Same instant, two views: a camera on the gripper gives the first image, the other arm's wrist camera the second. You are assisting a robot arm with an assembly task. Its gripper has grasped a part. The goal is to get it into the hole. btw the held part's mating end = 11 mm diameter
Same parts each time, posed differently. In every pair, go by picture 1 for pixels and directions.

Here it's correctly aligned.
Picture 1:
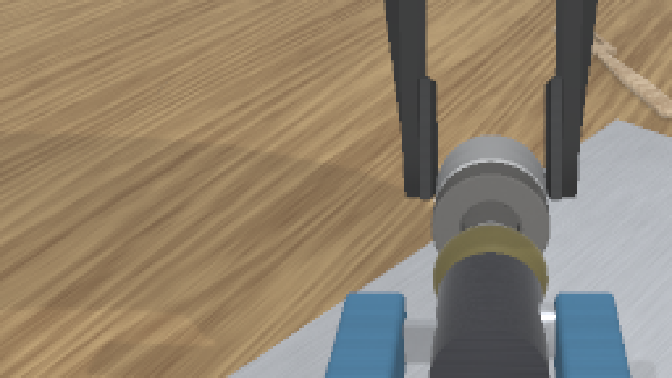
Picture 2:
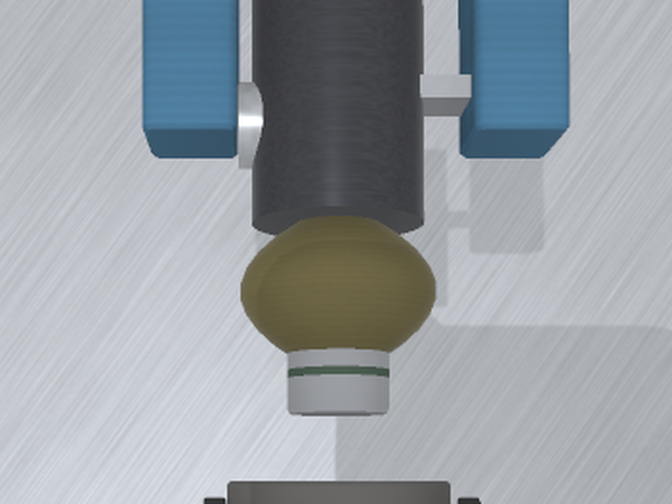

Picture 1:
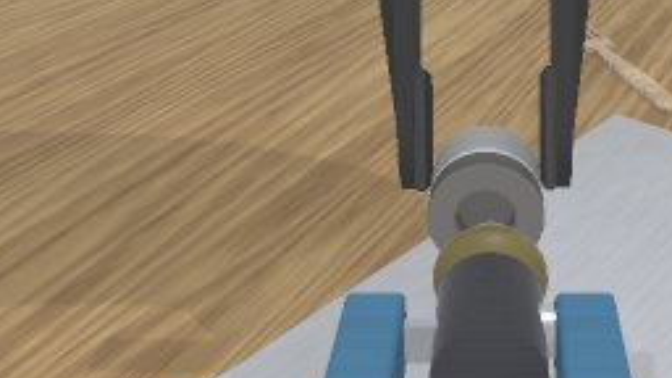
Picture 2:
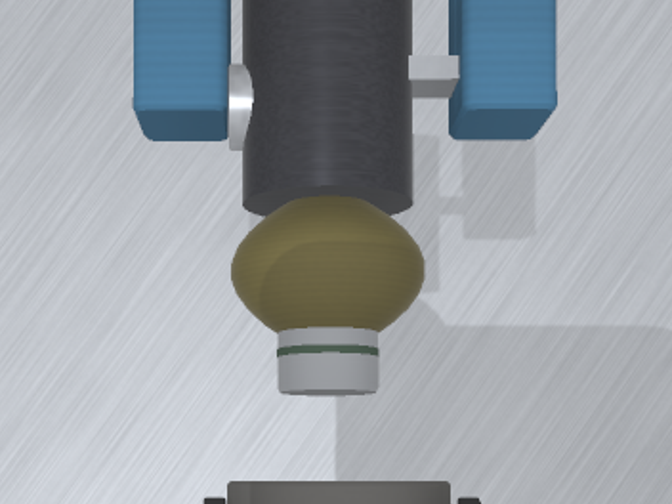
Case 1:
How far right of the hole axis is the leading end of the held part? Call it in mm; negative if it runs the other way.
1
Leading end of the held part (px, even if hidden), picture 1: [490, 246]

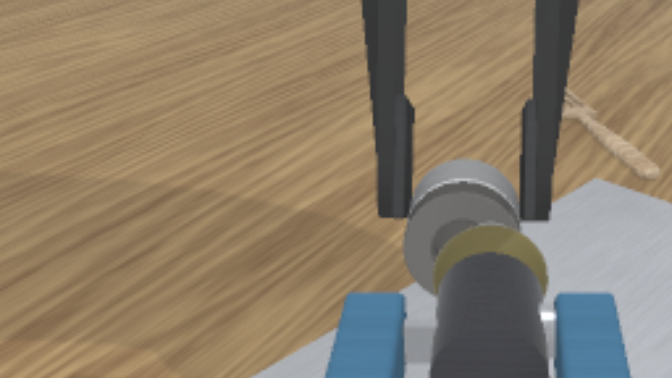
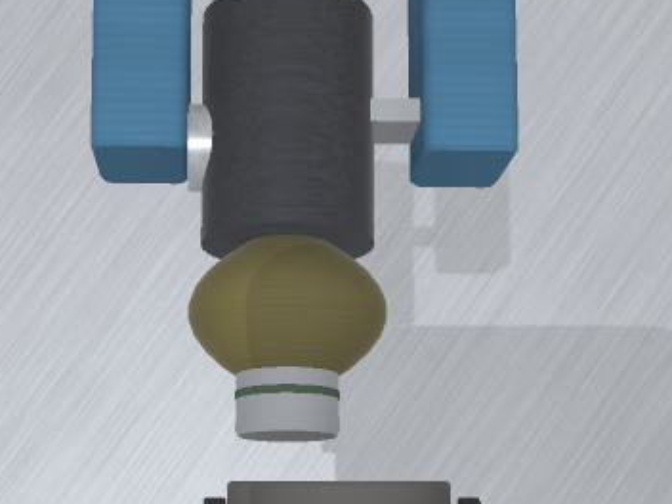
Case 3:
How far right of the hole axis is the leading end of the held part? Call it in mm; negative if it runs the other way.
5
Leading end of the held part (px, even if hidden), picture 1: [490, 246]
